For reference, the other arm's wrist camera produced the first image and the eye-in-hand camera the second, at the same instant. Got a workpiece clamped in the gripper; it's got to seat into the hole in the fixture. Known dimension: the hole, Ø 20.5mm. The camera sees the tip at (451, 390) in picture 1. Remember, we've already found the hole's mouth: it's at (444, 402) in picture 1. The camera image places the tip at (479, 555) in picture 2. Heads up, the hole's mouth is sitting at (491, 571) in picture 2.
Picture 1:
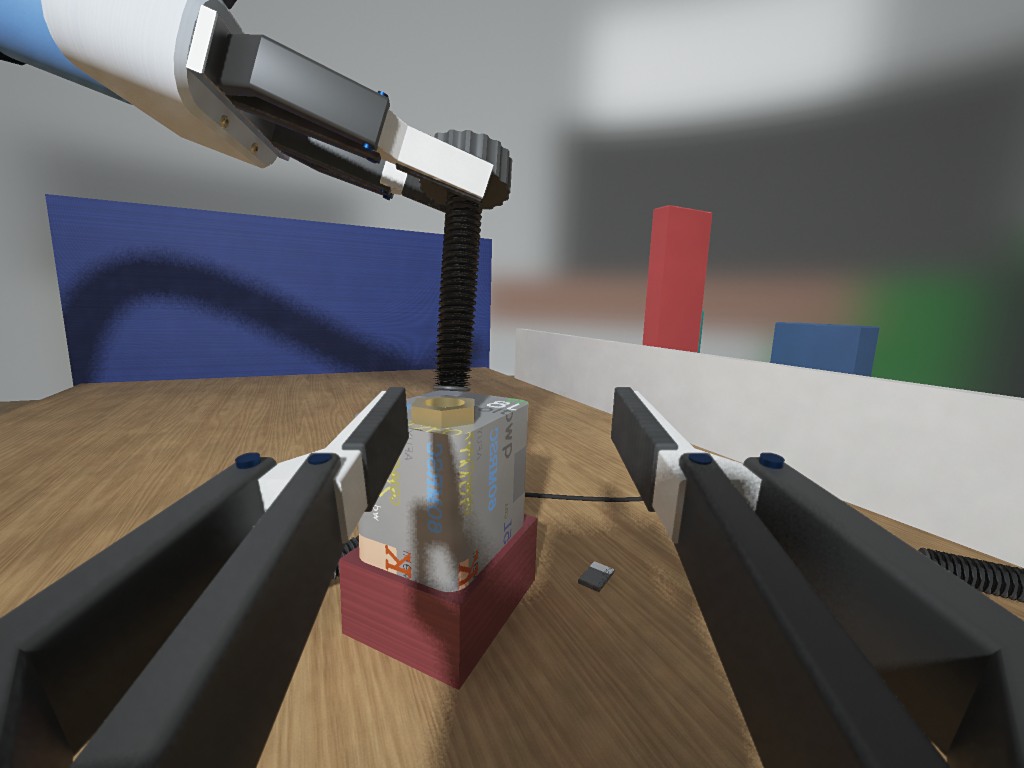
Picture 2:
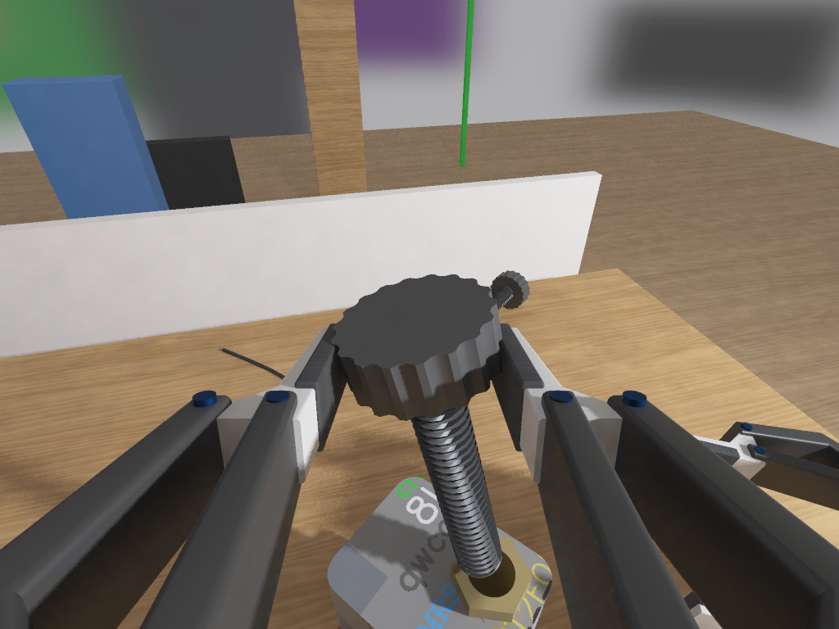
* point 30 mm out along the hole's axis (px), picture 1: (444, 342)
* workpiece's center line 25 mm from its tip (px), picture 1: (454, 342)
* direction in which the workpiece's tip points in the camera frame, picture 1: [-0.06, 1.00, -0.06]
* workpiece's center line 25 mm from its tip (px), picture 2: (469, 520)
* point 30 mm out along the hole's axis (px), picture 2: (498, 534)
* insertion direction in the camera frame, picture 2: [0.00, 0.81, 0.58]
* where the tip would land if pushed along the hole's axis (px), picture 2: (478, 561)
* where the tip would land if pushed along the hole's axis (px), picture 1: (451, 400)

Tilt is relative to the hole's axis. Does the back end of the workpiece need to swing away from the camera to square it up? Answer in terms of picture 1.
No

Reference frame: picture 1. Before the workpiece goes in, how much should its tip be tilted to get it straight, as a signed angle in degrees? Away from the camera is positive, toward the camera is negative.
+13°

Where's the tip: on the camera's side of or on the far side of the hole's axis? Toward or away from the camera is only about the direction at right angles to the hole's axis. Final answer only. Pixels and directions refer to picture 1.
far side

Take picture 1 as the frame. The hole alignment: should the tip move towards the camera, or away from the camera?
towards

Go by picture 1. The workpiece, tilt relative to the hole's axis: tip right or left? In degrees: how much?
left, 4°

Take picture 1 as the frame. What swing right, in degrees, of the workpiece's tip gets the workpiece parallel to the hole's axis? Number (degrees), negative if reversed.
4

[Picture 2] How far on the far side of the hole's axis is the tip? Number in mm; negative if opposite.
2
